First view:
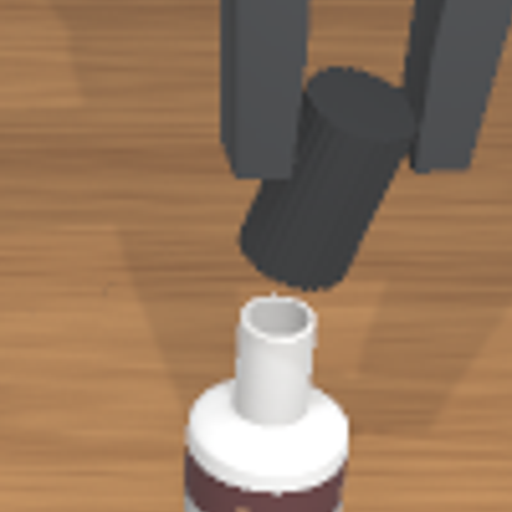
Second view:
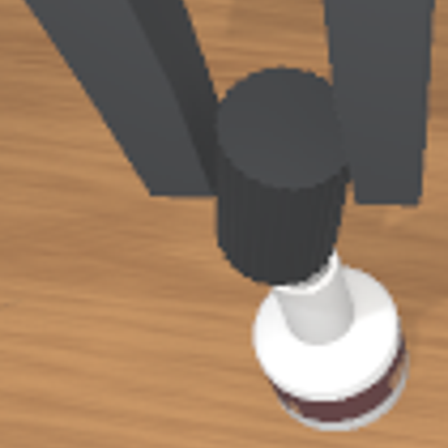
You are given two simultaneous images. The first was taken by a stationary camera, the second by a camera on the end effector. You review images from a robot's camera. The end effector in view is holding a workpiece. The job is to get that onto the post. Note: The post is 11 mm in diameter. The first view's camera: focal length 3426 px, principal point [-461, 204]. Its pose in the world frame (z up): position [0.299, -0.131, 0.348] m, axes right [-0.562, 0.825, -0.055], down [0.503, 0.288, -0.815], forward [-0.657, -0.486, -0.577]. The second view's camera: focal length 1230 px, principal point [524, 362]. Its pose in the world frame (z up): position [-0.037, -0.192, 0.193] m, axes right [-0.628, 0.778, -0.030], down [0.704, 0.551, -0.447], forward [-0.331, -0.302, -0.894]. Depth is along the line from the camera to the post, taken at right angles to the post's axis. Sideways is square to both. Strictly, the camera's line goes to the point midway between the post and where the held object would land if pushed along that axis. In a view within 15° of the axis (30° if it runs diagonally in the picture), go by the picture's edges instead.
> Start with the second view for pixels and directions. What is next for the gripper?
Tilt the workpiece's rear end 11° left and 11° to the far side, pivoting on its bottom. Move the workpiece 2 mm right and 4 mm to the far side. Then push it straight on.
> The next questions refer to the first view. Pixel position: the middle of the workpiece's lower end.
[292, 252]
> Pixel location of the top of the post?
[278, 317]
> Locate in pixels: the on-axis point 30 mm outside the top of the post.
[292, 150]
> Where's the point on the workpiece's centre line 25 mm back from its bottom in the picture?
[354, 121]
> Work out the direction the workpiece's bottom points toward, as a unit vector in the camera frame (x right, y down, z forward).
[-0.21, 0.75, 0.63]
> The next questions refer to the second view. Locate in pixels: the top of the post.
[301, 262]
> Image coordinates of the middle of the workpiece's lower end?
[277, 232]
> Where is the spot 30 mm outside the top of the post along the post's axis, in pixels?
[256, 139]
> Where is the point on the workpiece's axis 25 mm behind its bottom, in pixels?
[286, 140]
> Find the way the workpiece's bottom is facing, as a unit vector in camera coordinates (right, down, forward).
[-0.23, 0.34, 0.91]
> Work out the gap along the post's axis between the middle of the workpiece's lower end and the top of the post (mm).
15 mm
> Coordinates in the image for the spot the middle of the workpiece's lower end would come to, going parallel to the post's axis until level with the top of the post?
[298, 286]
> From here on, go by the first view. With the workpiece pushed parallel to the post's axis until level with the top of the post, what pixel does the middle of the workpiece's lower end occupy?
[284, 334]
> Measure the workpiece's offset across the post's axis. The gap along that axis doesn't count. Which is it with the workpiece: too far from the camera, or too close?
Too close to the camera, 4 mm.
